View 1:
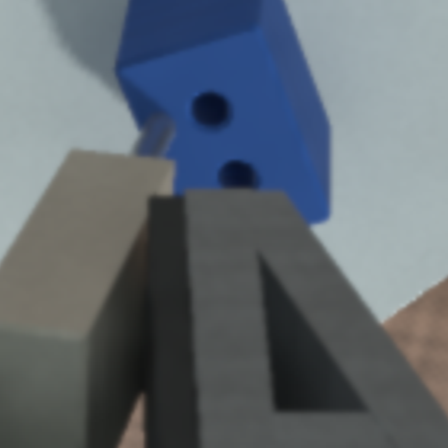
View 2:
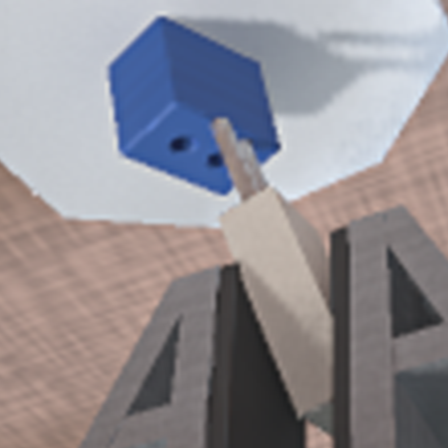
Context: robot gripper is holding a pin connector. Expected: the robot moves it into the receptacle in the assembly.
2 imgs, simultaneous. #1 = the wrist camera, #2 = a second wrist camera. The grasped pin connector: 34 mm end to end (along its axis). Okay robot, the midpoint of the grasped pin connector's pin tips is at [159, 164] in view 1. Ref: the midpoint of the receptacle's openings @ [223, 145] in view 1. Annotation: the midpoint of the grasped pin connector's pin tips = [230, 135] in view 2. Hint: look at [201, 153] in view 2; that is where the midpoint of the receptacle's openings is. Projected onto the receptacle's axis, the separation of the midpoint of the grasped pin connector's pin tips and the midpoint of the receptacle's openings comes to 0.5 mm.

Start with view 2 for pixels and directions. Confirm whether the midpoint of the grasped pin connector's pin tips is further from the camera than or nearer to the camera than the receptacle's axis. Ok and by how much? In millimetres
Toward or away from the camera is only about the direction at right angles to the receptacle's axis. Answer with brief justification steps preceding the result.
View 2: tip at [230, 135], receptacle at [201, 153]
View 1: tip at [159, 164], receptacle at [223, 145]
Let g be the gap along the axis, d the offset away from view 2's camera, and s the offset to the right in view 2
s ≈ 3.2 mm
In view 2 it looks -1.3 mm out along the axis: 0.78 g + 0.62 d - 0.01 s = -1.3
In view 1 it looks 1.6 mm out along the axis: 0.47 g - 0.84 d - 0.26 s = 1.6
Solving: g = 0.5 mm, d = -2.6 mm
Answer: 2.6 mm nearer
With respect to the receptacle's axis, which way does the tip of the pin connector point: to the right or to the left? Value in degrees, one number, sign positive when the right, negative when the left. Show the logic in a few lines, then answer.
Tip at [230, 135]
20 mm back along its center line: [299, 293]
If it were straight, that would be at [267, 298]
The difference has a component of 32.3 px to the right
At about 10.77 px/mm, that's 32.3 / 10.77 = 3.0 mm
Its back end leans asin(3.0 / 20) = 9° that way, so its tip points to the left
Answer: -9
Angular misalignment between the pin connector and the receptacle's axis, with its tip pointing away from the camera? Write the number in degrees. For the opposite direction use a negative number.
-2
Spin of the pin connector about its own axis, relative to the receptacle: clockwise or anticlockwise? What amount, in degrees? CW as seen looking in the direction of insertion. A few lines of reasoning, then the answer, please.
Across its tip, its midline runs from [222, 139] to [238, 130]
Matched to the receptacle, that would run from [224, 141] to [236, 129]
So it's rolled about 21° clockwise
Answer: 21° clockwise
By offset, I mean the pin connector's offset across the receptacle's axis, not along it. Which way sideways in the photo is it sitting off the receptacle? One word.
right
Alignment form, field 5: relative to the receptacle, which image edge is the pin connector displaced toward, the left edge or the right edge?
Right edge
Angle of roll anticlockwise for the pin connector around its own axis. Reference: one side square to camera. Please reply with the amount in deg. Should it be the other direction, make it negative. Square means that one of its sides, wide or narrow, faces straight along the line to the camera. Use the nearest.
13
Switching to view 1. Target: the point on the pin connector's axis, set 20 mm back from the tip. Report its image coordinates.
[87, 304]
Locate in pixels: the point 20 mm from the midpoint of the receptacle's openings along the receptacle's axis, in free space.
[206, 315]
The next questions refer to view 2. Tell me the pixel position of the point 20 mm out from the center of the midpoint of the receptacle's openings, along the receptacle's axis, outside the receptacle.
[235, 315]
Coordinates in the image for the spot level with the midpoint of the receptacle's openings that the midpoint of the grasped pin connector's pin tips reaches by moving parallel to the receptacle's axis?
[229, 131]
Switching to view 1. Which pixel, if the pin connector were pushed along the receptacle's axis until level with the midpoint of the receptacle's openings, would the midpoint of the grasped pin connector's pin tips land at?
[159, 160]
